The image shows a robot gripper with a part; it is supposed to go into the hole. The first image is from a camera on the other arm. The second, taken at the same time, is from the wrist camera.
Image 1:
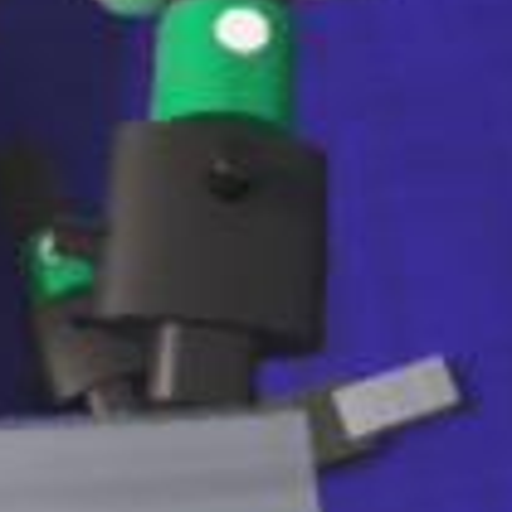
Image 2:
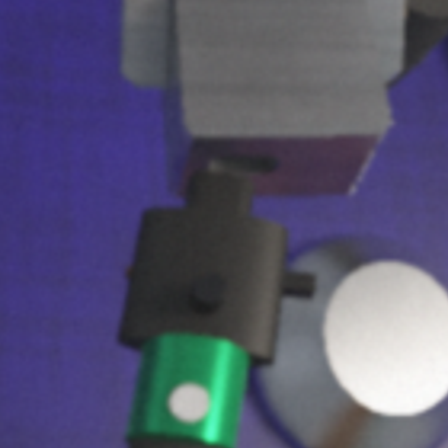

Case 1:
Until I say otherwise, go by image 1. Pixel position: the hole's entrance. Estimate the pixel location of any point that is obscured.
(160, 440)

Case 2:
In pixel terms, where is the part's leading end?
(200, 411)

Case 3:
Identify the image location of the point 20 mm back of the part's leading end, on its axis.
(220, 177)

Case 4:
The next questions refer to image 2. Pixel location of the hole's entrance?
(244, 165)

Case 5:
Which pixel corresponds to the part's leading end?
(221, 180)

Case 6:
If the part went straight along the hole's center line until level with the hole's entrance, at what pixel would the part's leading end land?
(220, 165)

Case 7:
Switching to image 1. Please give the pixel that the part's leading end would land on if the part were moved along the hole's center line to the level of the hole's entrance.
(203, 438)

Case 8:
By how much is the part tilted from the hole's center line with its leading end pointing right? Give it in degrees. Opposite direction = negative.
-11

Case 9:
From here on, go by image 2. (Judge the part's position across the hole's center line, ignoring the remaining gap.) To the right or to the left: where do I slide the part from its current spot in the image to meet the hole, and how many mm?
To the right, 3.1 mm

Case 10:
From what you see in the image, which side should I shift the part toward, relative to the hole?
The right
